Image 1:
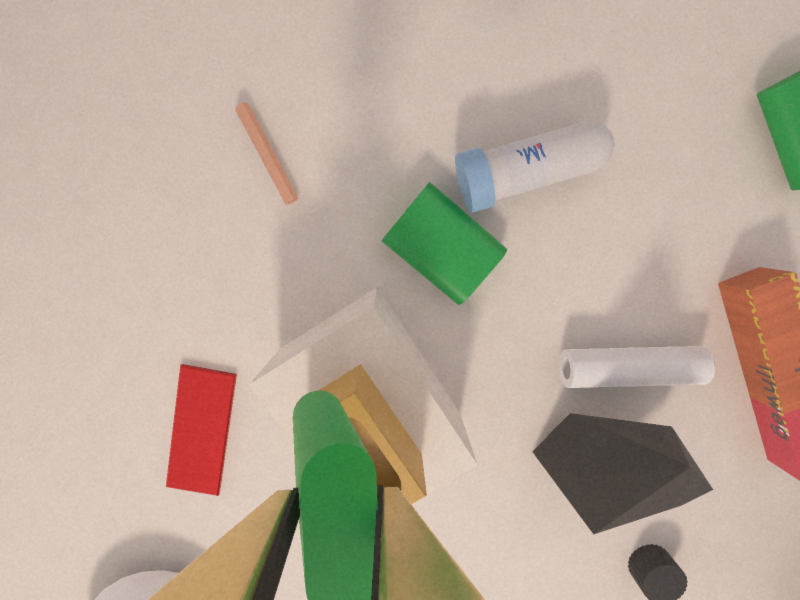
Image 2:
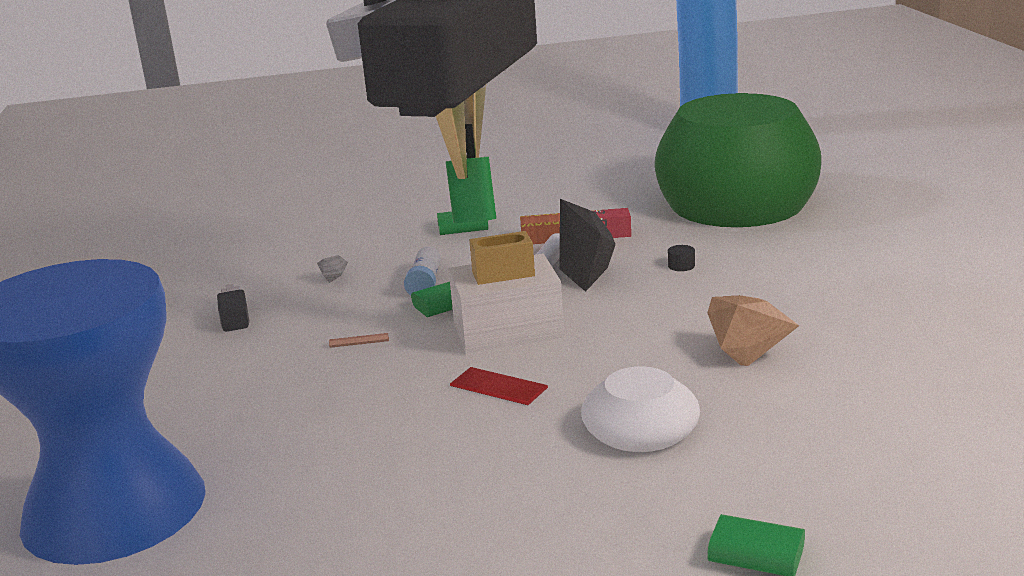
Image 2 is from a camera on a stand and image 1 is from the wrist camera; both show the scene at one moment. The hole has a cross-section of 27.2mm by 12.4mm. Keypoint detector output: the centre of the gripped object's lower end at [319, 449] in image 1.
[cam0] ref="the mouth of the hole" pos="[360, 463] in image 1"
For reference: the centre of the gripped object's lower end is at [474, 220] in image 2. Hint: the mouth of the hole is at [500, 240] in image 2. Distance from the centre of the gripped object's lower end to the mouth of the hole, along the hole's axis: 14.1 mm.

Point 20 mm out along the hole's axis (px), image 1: [353, 514]
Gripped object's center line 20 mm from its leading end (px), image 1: [330, 488]
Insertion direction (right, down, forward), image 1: [-0.01, -0.18, 0.98]
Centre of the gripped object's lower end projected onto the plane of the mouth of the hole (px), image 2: [477, 244]
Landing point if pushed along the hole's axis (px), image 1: [328, 420]
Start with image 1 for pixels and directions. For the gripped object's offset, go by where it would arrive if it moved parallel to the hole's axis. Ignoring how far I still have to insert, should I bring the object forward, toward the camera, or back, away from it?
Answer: I should bring it back.
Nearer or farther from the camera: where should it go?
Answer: farther
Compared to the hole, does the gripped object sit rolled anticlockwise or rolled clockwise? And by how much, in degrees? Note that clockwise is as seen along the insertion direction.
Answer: 31° clockwise
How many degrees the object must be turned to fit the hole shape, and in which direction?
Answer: 31° counterclockwise
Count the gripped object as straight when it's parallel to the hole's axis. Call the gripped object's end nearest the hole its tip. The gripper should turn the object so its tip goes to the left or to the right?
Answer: So the tip goes to the right.
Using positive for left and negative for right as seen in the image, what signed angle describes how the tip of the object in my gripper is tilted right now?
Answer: 12°
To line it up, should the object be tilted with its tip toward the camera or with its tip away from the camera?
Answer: Tilt it 11° with its tip toward the camera.
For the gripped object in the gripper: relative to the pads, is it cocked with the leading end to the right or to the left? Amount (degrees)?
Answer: 14° left
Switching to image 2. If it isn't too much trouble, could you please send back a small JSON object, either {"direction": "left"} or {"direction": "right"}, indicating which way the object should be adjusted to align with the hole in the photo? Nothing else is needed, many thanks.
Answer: {"direction": "right"}
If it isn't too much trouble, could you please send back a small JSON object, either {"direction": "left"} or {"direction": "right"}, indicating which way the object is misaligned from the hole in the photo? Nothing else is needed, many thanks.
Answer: {"direction": "left"}
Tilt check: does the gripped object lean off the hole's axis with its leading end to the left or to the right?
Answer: Right
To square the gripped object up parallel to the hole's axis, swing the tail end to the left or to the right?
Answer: Right
